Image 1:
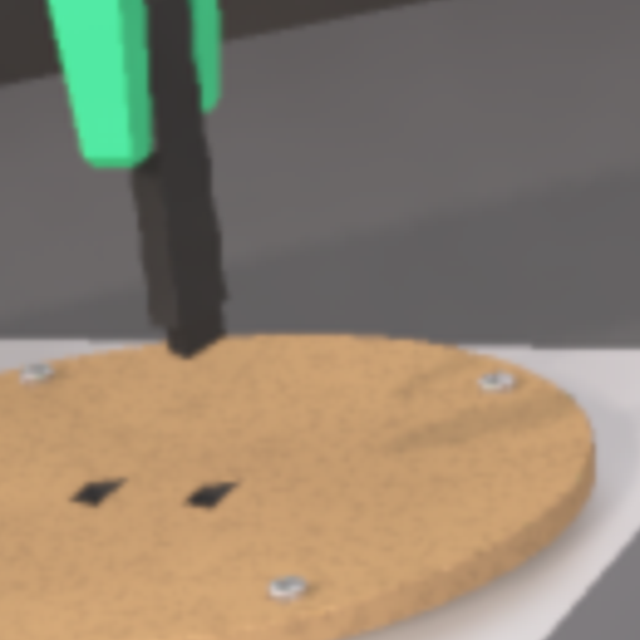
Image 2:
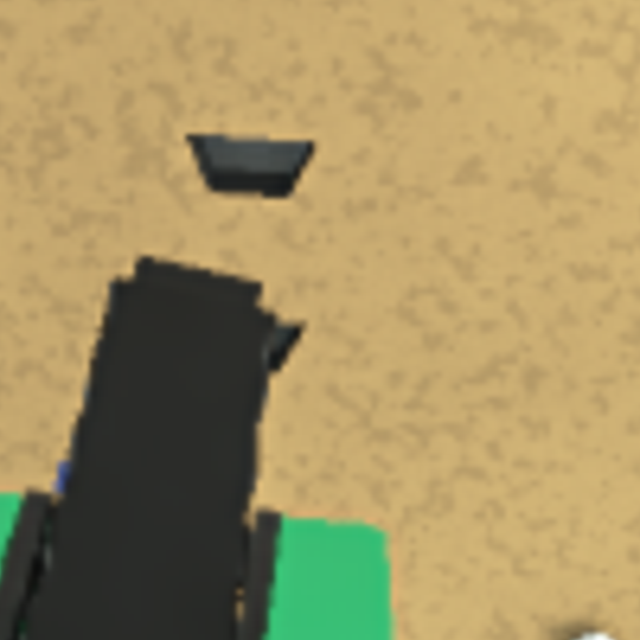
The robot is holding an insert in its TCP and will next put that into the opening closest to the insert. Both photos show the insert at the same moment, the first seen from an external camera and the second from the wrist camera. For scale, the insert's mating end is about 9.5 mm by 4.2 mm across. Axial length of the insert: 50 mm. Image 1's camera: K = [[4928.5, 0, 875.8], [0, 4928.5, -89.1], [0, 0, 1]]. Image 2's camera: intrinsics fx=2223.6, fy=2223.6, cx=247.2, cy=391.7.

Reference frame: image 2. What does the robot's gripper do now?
Twist the insert 10° counterclockwise, as seen from its back end. Move the insert 2 mm right and 1 mm to the near side. Then push it straight in.
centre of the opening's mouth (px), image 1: (209, 494)
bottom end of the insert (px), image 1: (194, 348)
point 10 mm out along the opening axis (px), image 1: (201, 426)
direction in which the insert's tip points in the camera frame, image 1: [0.09, 0.96, 0.25]
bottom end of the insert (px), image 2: (195, 290)
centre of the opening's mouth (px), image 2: (250, 166)
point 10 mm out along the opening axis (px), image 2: (239, 220)
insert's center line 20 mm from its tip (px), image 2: (168, 432)
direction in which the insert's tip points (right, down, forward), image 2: [0.07, -0.52, 0.85]
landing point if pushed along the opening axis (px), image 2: (220, 174)
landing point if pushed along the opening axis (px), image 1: (211, 488)
